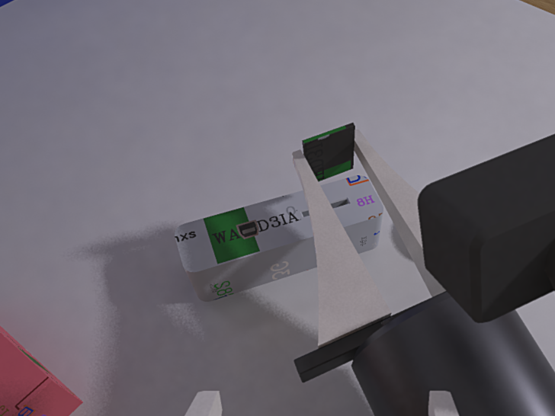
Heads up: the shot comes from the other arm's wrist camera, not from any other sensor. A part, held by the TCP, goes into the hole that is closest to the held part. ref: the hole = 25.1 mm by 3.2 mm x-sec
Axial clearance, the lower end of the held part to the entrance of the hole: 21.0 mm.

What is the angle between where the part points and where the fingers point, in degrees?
90
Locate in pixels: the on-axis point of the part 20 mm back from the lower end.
(329, 150)
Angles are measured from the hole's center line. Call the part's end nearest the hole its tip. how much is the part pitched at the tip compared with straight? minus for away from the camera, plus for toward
-7°
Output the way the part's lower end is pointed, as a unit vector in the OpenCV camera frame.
[-0.04, 0.41, 0.91]
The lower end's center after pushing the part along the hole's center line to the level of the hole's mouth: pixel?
(330, 202)
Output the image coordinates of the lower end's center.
(330, 175)
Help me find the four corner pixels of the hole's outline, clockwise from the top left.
(301, 211), (346, 198), (349, 202), (303, 216)
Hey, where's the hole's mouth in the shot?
(325, 207)
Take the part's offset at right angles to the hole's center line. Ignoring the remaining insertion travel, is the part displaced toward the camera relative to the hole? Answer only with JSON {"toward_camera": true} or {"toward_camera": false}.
{"toward_camera": false}
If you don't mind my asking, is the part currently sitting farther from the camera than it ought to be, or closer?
farther
